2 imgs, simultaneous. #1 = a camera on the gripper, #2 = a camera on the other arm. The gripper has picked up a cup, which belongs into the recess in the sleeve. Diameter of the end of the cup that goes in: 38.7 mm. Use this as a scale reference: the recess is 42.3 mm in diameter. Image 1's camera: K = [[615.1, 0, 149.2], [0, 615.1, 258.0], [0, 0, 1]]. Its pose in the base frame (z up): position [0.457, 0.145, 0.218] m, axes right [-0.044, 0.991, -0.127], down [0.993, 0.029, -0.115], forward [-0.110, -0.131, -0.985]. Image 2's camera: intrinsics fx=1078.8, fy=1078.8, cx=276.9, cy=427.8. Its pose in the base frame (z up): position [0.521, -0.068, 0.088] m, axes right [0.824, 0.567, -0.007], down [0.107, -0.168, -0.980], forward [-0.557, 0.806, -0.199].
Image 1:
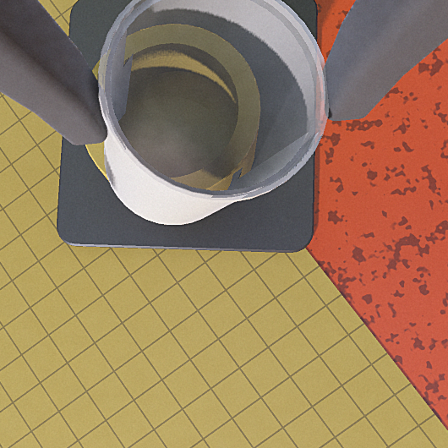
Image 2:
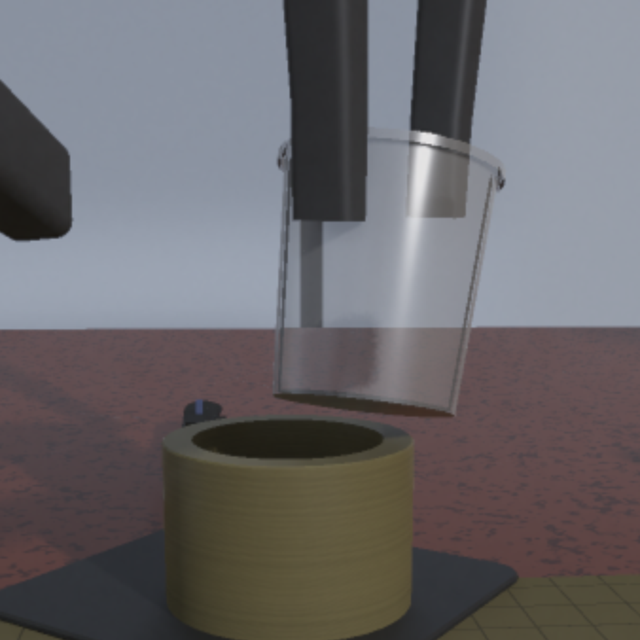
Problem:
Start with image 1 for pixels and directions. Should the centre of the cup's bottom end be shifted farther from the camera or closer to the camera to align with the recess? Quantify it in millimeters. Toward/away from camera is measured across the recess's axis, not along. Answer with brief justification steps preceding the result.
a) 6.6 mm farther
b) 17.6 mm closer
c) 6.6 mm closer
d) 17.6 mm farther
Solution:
Image 1: bottom at (171, 158), recess at (168, 109)
Image 2: bottom at (363, 406), recess at (287, 437)
Let g be the gap along the axis, d the offset away from image 1's camera, and s the offset to the right in image 1
s ≈ -3.2 mm
In image 1 it looks -13.4 mm out along the axis: 0.36 g + 0.93 d + 0.02 s = -13.4
In image 2 it looks 6.6 mm out along the axis: 0.98 g + 0.06 d + 0.2 s = 6.6
Solving: g = 8.5 mm, d = -17.6 mm
Final answer: d
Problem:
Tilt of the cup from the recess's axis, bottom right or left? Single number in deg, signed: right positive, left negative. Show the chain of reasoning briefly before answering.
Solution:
Bottom at (171, 158)
50 mm back along its center line: (215, 87)
If it were straight, that would be at (149, 92)
The difference has a component of 64.6 px right
At about 4.89 px/mm, that's 64.6 / 4.89 = 13.2 mm
Its top leans asin(13.2 / 50) = 15° that way, so its bottom points left
Final answer: -15
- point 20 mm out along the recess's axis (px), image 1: (161, 83)
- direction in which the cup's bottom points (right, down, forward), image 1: [-0.14, 0.13, 0.98]
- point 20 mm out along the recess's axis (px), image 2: (287, 347)
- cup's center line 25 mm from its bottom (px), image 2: (376, 289)
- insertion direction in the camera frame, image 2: [0.01, 0.98, 0.20]
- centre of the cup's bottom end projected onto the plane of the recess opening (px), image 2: (362, 444)
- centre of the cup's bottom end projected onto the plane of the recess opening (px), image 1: (174, 166)
